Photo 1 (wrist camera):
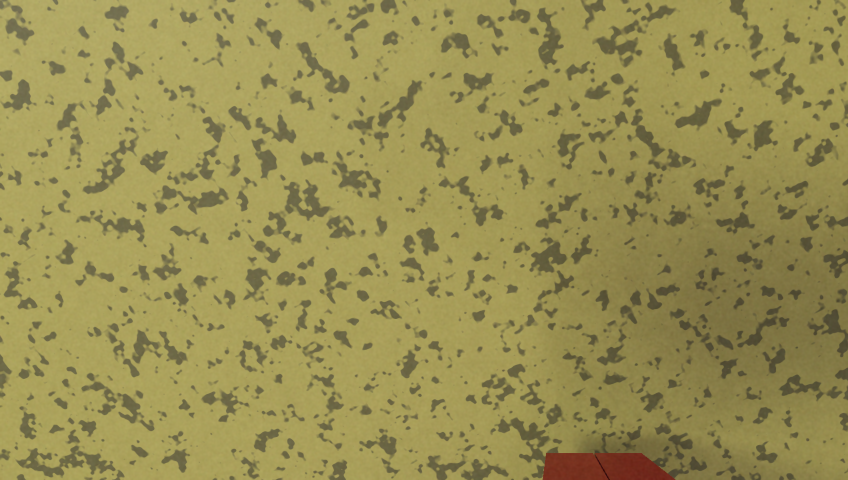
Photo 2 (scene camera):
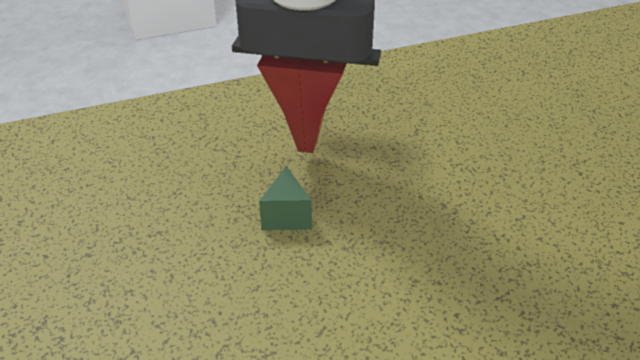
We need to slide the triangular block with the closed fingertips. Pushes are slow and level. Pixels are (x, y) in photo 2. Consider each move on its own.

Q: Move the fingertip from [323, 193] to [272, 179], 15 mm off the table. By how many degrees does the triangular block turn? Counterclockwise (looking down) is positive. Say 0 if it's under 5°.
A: 36

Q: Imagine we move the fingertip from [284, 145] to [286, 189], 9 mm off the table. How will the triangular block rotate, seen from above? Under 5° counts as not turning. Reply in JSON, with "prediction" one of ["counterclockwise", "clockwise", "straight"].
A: {"prediction": "straight"}

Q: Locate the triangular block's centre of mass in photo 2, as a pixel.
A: [286, 203]
